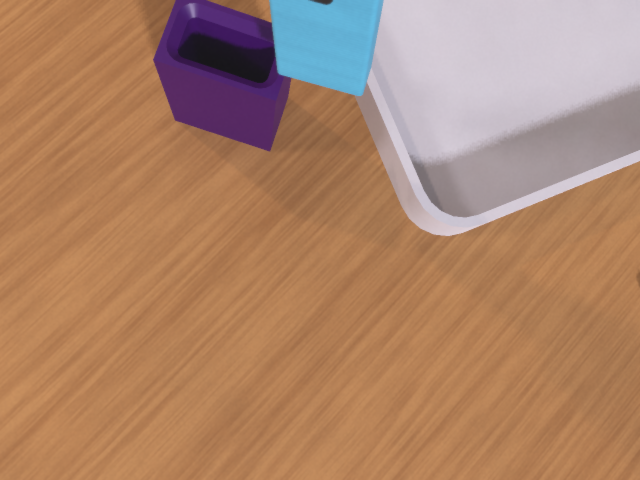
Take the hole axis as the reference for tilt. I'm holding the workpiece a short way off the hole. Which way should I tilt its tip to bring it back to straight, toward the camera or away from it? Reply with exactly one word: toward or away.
away

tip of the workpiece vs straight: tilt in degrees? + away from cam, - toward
-4°

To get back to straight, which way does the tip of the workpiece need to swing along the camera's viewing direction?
Away from the camera

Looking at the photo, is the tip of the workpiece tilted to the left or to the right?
To the right.

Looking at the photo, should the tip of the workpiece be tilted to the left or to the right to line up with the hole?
To the left.

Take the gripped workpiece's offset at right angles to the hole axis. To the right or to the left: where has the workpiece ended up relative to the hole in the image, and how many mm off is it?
To the right, 19.9 mm

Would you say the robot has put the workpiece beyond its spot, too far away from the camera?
No
